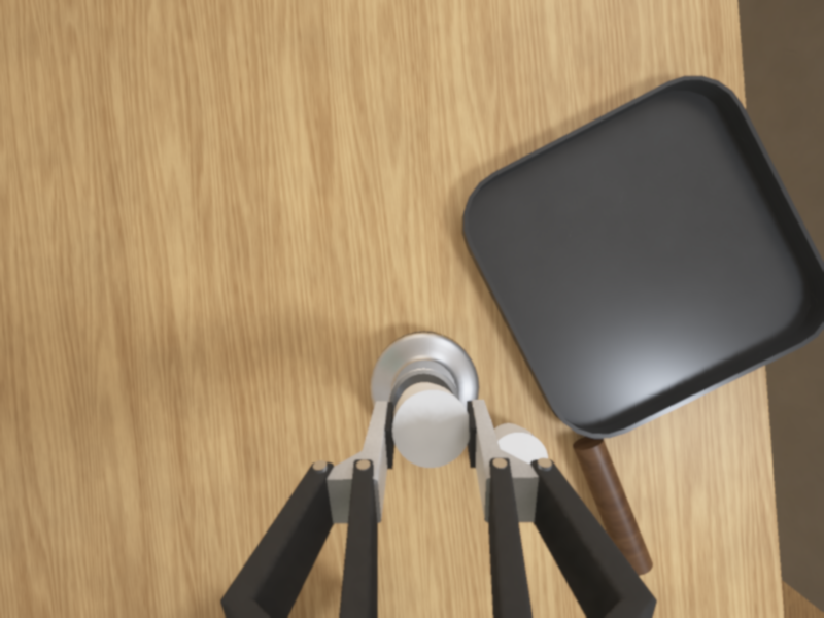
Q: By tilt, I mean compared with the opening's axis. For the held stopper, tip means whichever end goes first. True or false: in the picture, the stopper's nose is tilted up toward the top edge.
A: True

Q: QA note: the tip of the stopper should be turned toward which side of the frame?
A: Right

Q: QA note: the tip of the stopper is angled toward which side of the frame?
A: Left
